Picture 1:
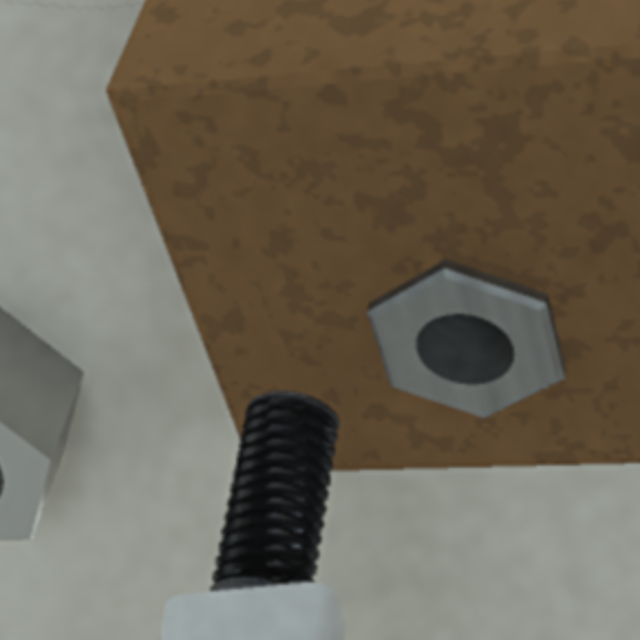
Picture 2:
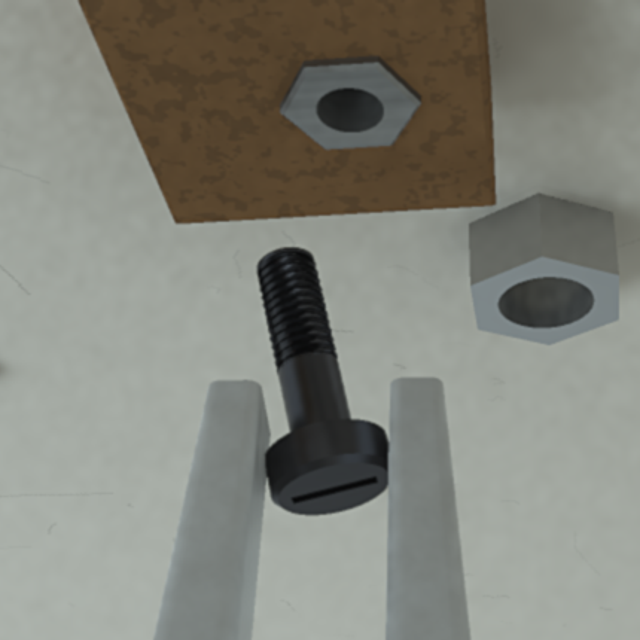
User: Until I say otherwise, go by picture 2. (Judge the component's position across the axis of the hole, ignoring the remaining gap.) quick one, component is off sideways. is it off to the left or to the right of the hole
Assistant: to the left

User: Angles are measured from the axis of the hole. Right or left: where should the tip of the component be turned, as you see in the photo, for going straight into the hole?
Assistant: right

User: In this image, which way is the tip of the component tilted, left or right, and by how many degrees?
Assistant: Left, 13 degrees

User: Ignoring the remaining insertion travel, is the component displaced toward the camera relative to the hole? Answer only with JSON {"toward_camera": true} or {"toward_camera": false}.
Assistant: {"toward_camera": false}

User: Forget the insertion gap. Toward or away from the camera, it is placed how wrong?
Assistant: Too far away from the camera

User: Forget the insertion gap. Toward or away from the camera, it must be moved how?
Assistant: Toward the camera
